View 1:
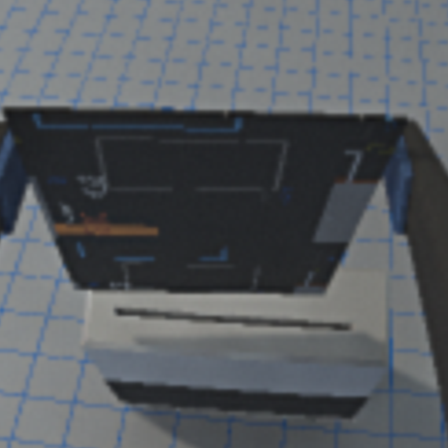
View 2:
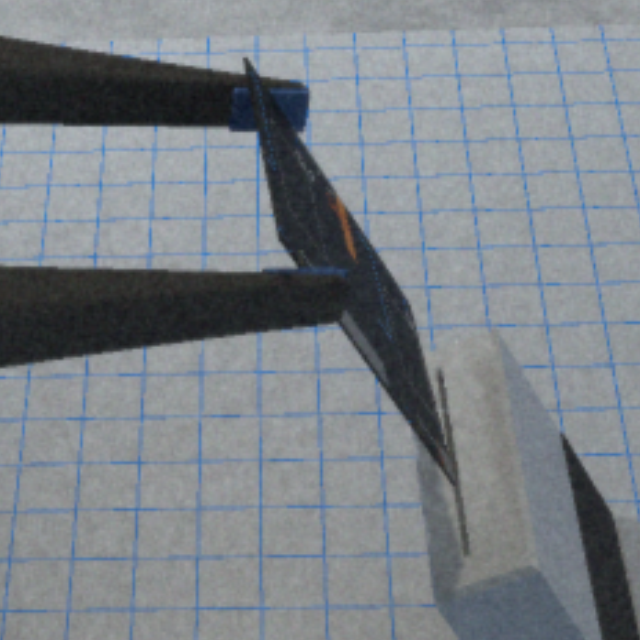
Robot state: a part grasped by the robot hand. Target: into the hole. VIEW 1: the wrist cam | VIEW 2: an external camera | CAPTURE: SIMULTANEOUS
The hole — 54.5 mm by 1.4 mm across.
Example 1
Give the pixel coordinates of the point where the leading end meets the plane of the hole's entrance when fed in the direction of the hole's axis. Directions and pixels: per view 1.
[202, 309]
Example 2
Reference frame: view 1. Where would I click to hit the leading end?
[199, 291]
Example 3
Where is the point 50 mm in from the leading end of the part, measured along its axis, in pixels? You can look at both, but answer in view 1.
[202, 209]
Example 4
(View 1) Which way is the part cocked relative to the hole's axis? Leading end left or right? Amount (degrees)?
Left, 3 degrees
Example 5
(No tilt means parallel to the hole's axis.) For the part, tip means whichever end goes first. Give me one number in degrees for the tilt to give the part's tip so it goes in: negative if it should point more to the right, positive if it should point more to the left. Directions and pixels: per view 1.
-3°
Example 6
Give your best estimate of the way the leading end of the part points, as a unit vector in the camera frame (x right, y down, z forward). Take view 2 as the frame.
[0.47, 0.63, 0.62]
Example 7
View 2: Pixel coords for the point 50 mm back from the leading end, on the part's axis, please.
[337, 254]
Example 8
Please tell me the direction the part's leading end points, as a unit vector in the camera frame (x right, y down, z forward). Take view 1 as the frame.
[-0.05, 0.39, 0.92]
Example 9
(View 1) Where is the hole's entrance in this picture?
[233, 319]
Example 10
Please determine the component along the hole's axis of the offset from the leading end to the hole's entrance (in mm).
14.8 mm
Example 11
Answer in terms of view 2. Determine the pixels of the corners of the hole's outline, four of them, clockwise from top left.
[435, 372], [441, 370], [468, 550], [462, 552]
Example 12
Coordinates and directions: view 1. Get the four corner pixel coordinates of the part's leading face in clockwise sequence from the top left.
[81, 286], [317, 291], [317, 295], [81, 290]
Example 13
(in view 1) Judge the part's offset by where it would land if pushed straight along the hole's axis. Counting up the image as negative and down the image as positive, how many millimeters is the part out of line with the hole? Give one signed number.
-2.5 mm
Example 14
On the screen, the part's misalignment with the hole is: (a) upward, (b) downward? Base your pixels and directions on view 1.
(a) upward
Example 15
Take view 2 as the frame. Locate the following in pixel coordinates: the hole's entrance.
[451, 457]
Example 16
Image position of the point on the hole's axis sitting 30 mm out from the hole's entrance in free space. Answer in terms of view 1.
[231, 283]
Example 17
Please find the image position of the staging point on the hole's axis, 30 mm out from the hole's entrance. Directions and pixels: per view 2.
[397, 375]
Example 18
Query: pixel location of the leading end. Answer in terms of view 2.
[430, 390]
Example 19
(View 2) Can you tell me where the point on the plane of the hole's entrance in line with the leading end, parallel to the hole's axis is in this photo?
[456, 430]
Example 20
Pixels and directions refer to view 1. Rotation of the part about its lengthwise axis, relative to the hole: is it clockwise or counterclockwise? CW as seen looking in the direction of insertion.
Counterclockwise
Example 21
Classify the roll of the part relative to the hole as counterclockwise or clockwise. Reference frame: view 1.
Counterclockwise
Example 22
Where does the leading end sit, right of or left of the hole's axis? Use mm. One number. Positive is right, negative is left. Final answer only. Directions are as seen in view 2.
4.3
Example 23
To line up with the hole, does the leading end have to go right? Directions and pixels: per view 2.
No
